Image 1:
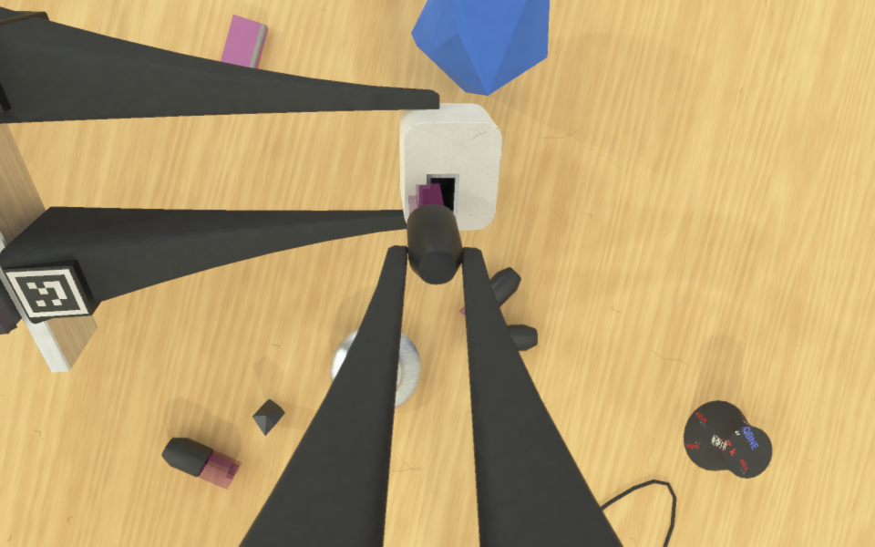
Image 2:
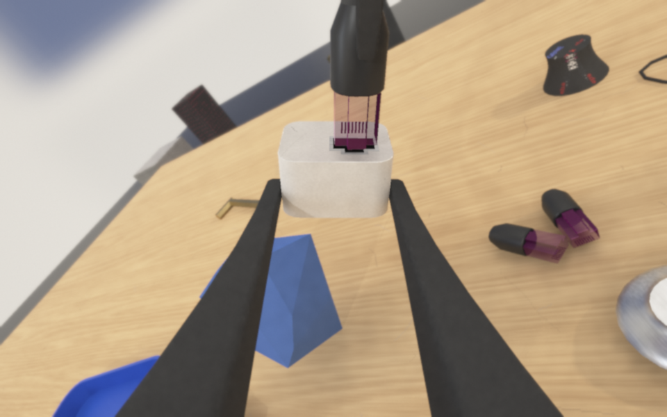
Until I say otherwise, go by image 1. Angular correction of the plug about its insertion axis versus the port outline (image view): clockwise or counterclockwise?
clockwise
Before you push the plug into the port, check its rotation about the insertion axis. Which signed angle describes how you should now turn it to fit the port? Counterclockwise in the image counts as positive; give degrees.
-3°
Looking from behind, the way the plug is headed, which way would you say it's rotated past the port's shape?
Counterclockwise.
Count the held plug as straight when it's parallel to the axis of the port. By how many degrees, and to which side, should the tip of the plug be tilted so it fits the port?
2° to the left
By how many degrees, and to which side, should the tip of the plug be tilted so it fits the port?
2° to the left
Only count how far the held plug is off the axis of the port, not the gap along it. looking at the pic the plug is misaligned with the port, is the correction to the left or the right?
to the right
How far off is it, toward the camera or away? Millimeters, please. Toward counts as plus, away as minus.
+1 mm
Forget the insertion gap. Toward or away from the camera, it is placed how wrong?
Too much toward the camera
